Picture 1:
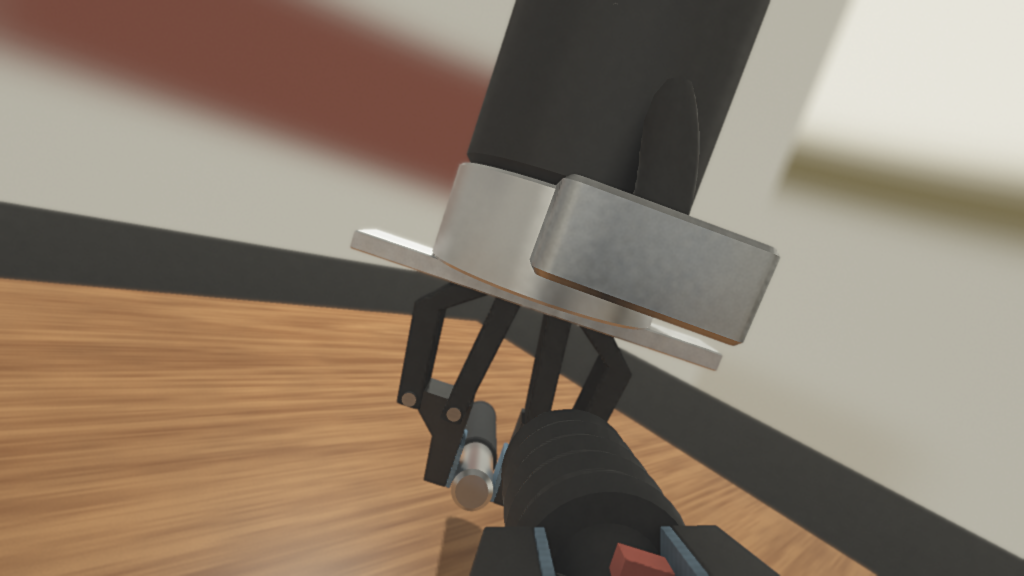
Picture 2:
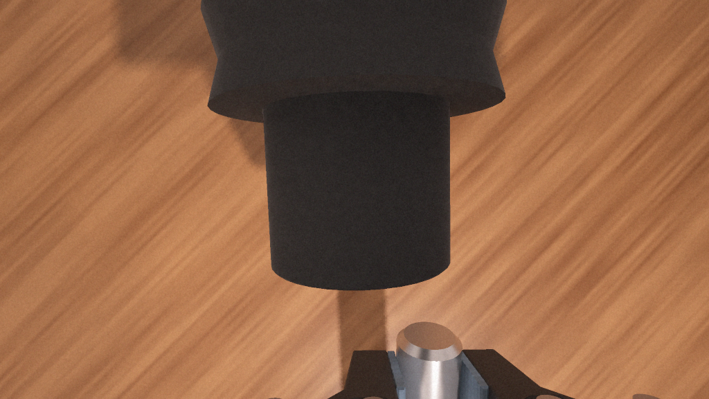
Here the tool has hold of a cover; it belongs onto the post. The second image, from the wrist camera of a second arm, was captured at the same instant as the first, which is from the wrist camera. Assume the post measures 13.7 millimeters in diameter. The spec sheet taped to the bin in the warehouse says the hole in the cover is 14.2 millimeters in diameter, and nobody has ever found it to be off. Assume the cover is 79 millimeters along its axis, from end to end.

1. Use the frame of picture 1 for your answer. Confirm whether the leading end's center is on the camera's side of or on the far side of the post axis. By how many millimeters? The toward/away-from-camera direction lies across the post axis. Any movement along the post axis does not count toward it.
Camera's side, 18.9 mm

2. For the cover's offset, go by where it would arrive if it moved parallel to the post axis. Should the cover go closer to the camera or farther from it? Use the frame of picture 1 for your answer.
Farther

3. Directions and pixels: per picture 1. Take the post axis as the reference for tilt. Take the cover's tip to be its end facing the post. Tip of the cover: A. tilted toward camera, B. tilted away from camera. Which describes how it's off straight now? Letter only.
A

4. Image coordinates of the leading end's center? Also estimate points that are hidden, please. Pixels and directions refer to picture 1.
(556, 446)

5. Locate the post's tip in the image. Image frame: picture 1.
(471, 491)

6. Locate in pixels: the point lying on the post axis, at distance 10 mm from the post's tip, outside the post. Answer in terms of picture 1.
(470, 504)

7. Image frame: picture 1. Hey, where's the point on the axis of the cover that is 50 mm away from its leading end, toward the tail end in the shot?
(596, 553)

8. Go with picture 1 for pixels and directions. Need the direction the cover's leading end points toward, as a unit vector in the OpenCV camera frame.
[-0.05, -0.05, 1.00]

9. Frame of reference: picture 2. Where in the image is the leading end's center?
(360, 260)

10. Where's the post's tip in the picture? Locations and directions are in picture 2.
(429, 334)

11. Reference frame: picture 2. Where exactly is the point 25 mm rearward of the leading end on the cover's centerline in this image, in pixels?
(354, 39)

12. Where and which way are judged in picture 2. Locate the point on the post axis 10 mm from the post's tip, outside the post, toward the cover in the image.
(431, 290)

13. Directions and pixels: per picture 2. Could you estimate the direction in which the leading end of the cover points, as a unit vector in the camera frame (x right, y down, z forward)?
[0.03, 0.99, 0.10]

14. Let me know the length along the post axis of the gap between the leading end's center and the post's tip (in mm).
26.6 mm

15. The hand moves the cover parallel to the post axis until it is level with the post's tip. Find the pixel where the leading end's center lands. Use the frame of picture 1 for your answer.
(546, 423)

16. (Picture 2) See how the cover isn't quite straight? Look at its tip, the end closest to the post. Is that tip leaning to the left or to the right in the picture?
Right

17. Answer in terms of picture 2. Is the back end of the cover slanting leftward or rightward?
It slants leftward.
